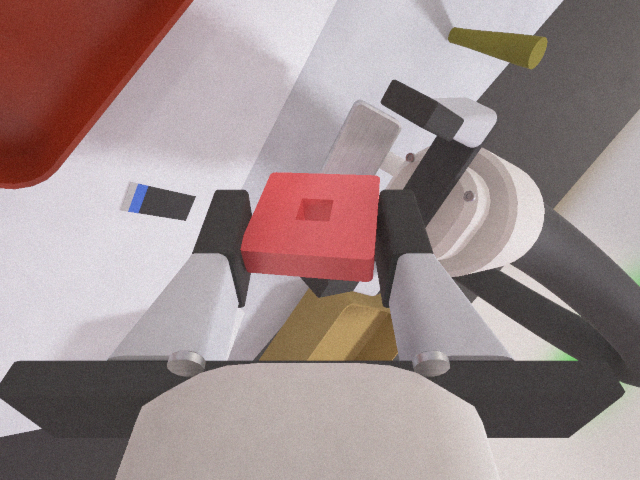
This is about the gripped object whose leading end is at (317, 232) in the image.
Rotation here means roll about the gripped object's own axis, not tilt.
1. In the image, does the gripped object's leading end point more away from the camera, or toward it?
away
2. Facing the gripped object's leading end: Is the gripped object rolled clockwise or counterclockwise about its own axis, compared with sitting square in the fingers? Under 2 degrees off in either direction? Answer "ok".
counterclockwise
